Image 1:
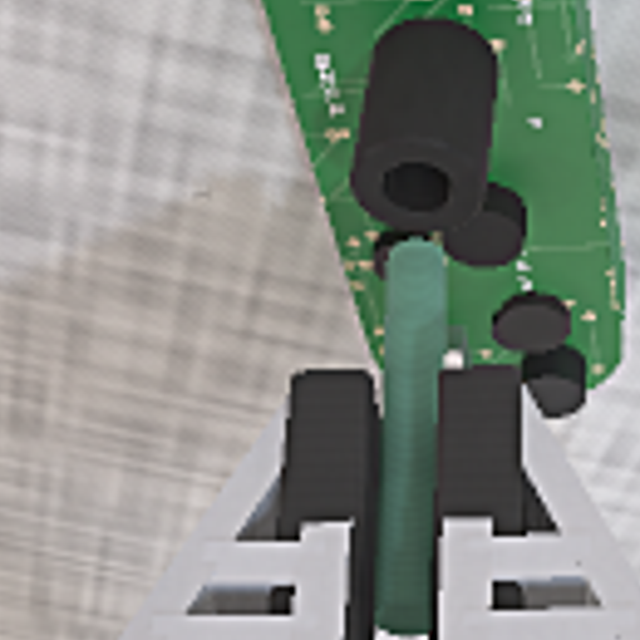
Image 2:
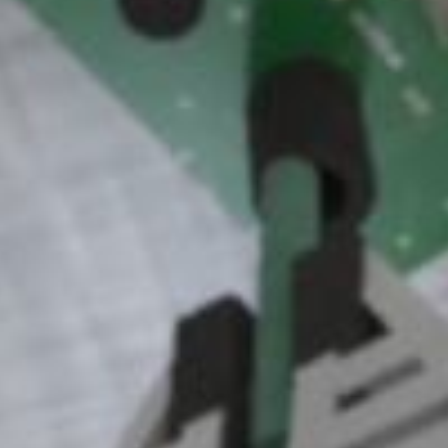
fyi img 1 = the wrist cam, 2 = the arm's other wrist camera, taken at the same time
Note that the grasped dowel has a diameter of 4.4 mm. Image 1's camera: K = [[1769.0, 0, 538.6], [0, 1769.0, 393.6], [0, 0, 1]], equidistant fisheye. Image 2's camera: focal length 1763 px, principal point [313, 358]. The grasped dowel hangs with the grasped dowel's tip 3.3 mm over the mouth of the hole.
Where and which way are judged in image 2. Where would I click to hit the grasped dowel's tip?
[289, 182]

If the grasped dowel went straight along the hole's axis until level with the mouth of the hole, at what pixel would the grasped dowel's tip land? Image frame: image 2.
[287, 160]

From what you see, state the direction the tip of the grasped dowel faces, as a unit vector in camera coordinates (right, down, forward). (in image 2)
[0.00, -0.64, 0.76]

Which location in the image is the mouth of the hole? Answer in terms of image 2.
[314, 196]

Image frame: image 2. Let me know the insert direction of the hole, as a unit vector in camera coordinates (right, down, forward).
[-0.07, -0.61, 0.79]

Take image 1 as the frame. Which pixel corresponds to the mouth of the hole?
[417, 189]

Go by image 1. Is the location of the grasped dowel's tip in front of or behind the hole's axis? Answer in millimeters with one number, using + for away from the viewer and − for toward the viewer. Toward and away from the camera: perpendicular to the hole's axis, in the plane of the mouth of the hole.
4.1

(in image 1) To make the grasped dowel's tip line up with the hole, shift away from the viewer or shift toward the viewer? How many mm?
toward, 4.1 mm

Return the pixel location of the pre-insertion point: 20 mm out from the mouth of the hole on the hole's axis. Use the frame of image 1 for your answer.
[388, 398]

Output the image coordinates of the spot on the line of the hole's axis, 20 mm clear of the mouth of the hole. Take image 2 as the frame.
[333, 345]

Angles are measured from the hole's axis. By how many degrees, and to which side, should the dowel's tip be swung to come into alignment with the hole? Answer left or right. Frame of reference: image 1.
4 degrees, right

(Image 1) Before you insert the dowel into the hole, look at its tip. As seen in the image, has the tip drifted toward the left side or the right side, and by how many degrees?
The left side, 4 degrees

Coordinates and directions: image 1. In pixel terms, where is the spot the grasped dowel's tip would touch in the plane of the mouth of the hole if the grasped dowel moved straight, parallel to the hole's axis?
[421, 227]

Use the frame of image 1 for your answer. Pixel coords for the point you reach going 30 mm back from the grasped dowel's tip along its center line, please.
[407, 597]

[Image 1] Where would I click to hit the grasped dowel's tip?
[416, 259]

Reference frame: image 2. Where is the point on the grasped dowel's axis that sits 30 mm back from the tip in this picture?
[285, 440]

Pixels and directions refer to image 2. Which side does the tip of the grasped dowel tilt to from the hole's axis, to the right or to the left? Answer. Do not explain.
right

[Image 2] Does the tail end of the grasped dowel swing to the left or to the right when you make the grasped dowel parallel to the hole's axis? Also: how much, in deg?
right, 4°

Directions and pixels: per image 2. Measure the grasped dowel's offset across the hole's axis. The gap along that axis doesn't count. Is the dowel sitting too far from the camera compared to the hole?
No

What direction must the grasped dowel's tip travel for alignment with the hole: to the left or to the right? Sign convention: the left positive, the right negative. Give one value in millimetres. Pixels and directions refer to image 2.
-1.9

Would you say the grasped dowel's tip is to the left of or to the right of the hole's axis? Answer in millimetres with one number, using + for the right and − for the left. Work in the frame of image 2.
-1.9
